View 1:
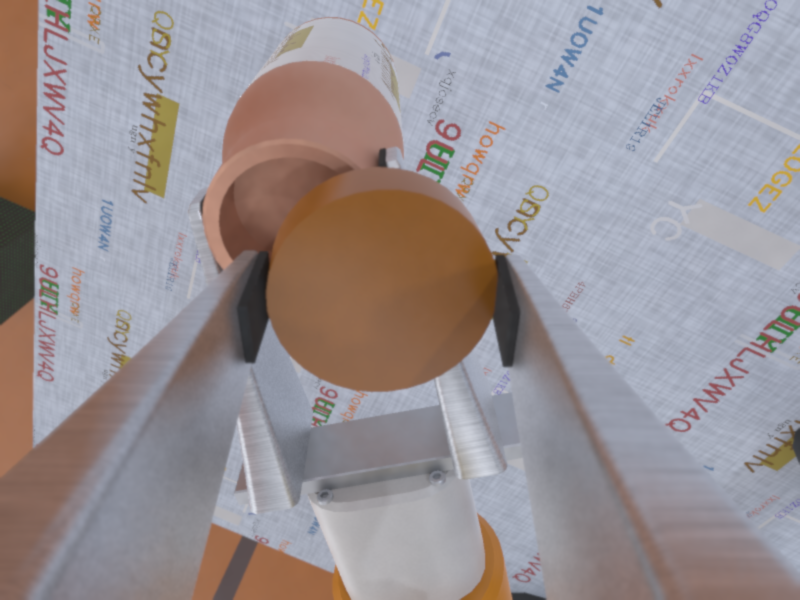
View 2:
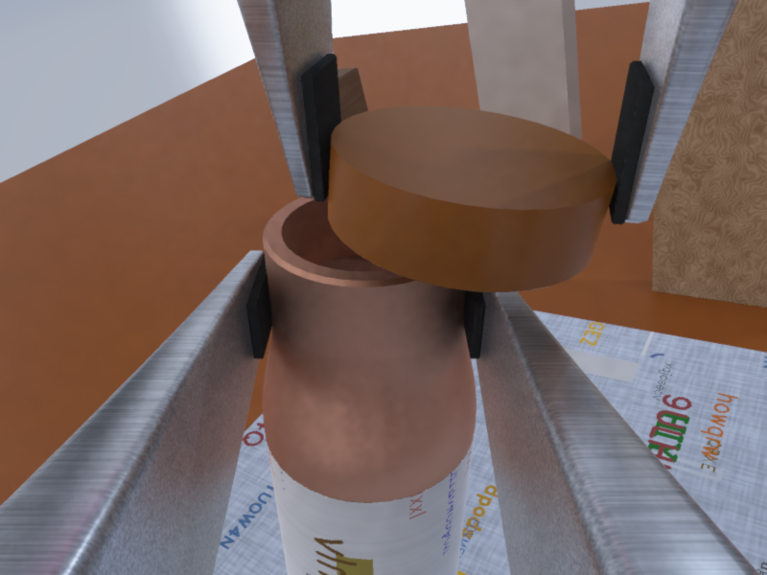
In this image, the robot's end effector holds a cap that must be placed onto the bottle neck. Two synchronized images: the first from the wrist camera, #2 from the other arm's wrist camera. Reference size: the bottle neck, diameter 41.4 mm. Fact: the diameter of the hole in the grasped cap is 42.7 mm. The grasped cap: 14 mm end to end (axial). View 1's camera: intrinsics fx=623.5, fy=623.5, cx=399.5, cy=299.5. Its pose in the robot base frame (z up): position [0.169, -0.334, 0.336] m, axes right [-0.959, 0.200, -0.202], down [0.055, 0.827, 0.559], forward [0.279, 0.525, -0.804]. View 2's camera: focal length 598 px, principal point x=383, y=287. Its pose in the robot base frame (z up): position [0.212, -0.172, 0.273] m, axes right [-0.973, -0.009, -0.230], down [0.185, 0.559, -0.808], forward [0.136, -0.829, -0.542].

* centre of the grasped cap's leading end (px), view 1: x=379, y=269
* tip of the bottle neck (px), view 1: x=295, y=230
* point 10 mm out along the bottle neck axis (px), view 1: x=289, y=250
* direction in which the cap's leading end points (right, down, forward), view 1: [-0.11, -0.49, 0.86]
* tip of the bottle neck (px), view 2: x=366, y=226
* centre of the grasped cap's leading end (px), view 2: x=459, y=220
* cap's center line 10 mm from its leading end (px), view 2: x=468, y=168
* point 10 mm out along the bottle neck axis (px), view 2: x=366, y=179
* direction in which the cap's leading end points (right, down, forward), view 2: [-0.09, 0.84, 0.54]
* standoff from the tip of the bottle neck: 6.7 mm
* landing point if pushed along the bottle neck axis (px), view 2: x=456, y=252
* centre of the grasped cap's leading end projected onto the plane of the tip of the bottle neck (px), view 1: x=379, y=255
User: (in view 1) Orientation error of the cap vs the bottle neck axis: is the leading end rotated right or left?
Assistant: left
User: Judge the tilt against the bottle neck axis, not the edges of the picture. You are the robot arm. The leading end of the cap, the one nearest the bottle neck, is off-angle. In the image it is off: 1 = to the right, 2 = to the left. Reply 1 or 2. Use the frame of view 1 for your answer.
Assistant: 2
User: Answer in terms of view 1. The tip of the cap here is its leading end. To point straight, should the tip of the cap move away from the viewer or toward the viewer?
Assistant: toward
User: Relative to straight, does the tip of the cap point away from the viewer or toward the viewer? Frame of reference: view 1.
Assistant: away
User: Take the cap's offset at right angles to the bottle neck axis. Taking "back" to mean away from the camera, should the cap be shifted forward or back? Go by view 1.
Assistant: forward
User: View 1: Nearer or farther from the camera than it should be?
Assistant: farther
